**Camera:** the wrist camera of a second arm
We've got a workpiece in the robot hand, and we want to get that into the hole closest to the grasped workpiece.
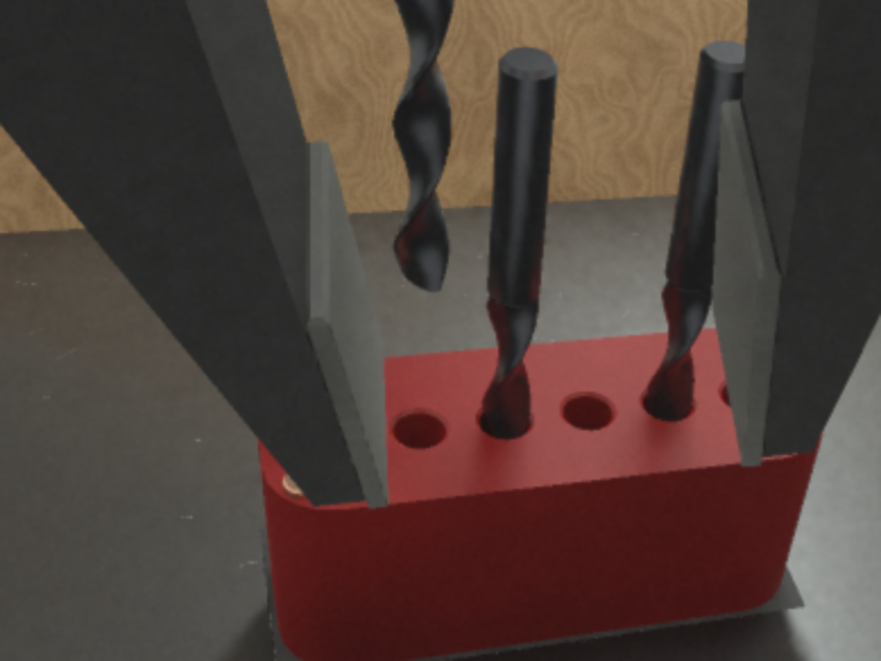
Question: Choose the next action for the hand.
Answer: It's lined up and straight, so push it straight in.
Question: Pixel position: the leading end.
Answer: (420, 278)
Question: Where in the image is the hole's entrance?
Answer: (419, 428)
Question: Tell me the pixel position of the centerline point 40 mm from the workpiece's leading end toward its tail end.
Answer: (423, 16)
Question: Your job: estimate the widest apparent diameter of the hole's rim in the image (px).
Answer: 53 px
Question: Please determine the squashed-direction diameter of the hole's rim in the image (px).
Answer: 36 px
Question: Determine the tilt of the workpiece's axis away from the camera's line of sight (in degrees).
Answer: 53°
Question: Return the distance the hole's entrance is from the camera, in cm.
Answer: 22.5 cm
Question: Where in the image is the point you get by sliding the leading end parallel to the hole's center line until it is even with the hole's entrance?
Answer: (419, 428)
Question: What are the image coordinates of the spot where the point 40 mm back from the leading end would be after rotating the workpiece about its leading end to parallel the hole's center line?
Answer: (423, 16)
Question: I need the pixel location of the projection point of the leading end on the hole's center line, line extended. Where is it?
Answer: (420, 278)
